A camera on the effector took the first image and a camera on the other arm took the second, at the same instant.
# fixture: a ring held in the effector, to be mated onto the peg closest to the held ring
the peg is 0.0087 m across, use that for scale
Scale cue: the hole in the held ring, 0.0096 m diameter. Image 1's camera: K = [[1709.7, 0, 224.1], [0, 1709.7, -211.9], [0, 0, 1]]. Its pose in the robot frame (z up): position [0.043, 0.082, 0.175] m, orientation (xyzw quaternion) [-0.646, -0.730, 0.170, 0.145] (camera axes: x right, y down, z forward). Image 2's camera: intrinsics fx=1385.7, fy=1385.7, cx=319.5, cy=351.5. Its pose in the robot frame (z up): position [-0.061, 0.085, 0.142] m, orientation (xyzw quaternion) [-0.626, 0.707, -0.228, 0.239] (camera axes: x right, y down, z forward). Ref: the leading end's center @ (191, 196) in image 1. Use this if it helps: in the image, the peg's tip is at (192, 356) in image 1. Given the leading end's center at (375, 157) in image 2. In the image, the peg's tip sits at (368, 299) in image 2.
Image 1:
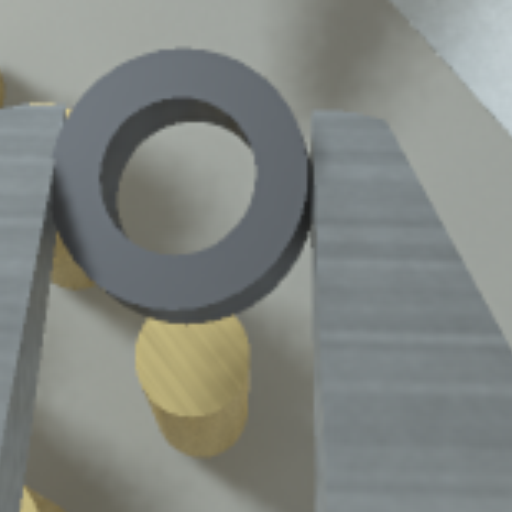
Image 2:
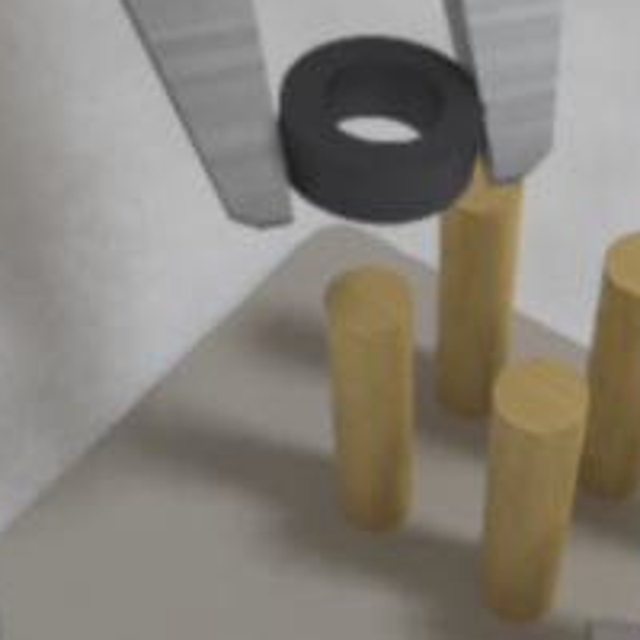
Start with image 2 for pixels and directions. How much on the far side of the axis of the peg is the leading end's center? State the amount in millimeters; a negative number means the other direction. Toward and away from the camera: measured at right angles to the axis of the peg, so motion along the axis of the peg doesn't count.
-6.5

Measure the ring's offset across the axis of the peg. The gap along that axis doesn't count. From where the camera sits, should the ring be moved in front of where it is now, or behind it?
behind

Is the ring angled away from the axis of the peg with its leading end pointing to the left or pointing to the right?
Left

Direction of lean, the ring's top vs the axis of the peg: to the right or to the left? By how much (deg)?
7° right
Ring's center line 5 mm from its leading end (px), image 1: (179, 178)
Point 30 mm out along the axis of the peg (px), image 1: (180, 287)
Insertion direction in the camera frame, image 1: [0.01, 0.44, 0.90]
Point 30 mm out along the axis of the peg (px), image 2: (359, 55)
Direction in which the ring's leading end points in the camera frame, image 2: [-0.07, 0.64, 0.76]
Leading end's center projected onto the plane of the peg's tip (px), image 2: (380, 351)
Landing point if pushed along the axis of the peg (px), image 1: (199, 267)

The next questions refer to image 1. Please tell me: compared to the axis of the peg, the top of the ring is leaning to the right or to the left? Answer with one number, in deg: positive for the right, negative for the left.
-7
